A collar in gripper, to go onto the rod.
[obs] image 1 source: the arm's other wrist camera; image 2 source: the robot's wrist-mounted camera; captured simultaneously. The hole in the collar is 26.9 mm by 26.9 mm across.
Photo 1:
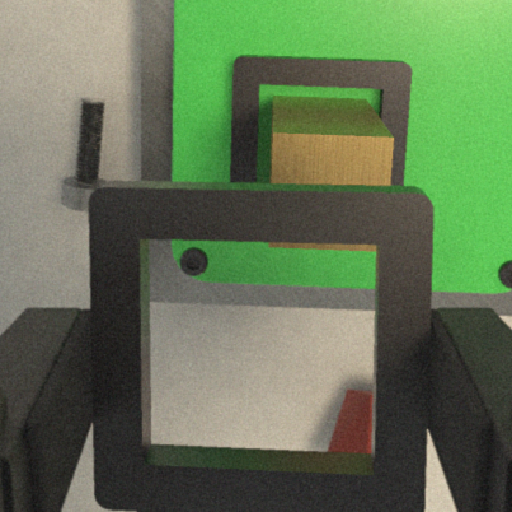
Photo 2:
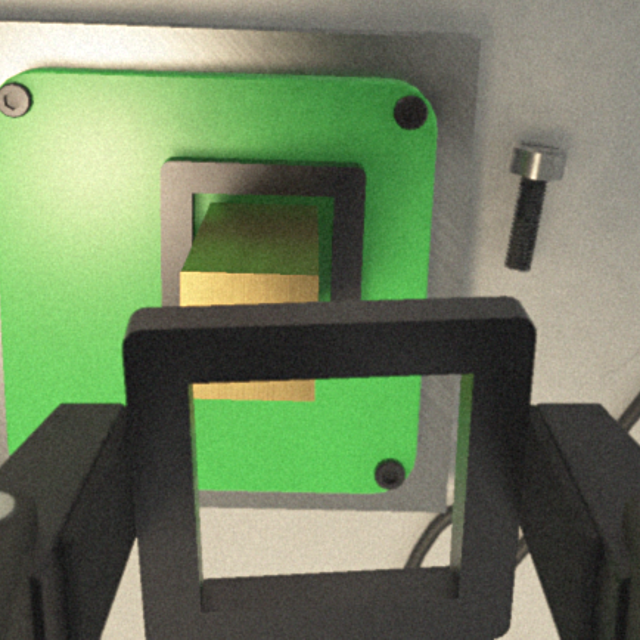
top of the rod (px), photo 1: (330, 193)
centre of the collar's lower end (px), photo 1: (260, 342)
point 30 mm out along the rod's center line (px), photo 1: (345, 253)
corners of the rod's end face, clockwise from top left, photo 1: (273, 132), (393, 137), (385, 251), (268, 247)
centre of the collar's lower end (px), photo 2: (328, 467)
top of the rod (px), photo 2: (248, 337)
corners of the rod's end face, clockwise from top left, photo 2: (180, 271), (318, 275), (314, 401), (181, 398)
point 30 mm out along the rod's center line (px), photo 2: (232, 435)
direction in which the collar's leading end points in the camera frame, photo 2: [-0.08, -0.34, 0.94]
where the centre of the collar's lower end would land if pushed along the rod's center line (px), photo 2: (323, 305)
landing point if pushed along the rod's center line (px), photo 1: (264, 221)

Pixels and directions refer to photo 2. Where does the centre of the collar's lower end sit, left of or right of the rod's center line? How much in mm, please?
right, 11.0 mm

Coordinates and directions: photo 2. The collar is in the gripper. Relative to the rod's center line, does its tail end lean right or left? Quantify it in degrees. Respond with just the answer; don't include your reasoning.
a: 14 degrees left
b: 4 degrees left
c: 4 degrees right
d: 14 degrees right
c

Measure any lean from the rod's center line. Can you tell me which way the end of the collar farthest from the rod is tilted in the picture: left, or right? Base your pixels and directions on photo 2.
Right

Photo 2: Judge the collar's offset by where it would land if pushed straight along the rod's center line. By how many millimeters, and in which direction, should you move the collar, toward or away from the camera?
6.1 mm away from the camera

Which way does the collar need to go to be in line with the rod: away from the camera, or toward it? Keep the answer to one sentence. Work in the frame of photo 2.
It needs to go away from the camera.

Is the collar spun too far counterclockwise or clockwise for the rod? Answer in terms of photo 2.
Counterclockwise

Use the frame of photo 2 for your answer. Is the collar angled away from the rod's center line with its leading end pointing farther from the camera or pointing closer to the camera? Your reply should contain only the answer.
closer

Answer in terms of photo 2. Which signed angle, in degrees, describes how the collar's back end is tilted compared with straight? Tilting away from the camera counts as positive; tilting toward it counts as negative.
+5°
